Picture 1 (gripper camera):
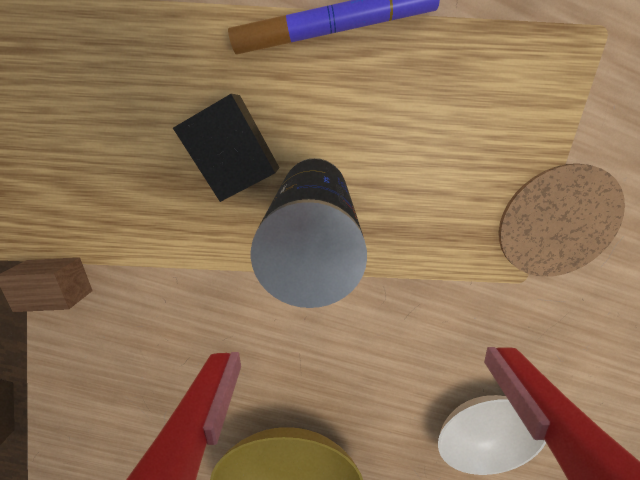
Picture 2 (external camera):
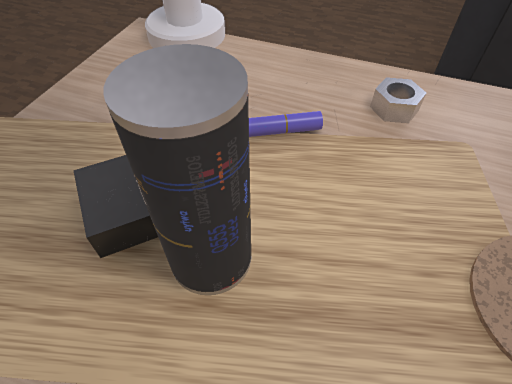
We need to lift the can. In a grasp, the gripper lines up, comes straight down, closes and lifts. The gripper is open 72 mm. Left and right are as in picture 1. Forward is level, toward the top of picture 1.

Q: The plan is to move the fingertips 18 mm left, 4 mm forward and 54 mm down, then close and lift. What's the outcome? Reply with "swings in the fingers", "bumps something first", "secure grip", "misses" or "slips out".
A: misses
